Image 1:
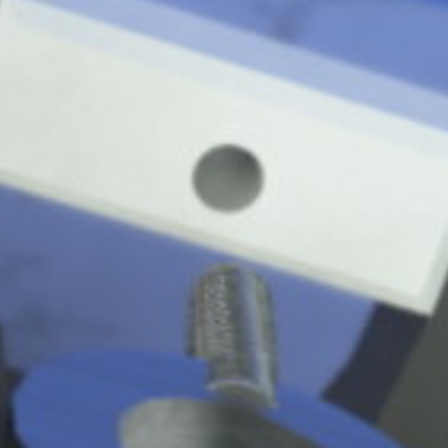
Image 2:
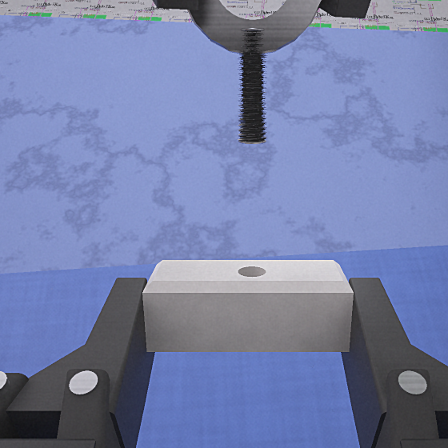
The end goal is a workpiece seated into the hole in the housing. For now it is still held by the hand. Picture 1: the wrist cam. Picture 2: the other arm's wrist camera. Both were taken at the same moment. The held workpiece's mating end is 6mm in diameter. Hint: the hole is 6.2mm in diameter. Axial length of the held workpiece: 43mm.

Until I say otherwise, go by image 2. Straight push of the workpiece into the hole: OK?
Yes. It's lined up and straight, so slide it straight in.
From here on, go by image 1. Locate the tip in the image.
(230, 298)
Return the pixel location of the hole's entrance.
(228, 179)
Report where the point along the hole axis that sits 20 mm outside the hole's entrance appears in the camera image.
(229, 259)
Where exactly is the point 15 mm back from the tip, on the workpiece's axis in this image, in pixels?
(231, 384)
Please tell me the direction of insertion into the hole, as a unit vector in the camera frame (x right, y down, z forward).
[-0.02, -0.29, 0.96]
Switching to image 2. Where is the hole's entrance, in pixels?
(251, 271)
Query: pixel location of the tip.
(252, 142)
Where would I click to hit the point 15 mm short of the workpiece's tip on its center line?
(252, 63)
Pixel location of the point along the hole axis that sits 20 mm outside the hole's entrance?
(252, 181)
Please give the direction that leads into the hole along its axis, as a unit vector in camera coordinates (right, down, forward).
[0.00, 0.95, 0.31]
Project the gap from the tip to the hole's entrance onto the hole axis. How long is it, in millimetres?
28 mm
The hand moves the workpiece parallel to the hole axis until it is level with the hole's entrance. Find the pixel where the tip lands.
(251, 271)
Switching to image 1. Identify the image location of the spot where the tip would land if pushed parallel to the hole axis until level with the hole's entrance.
(228, 179)
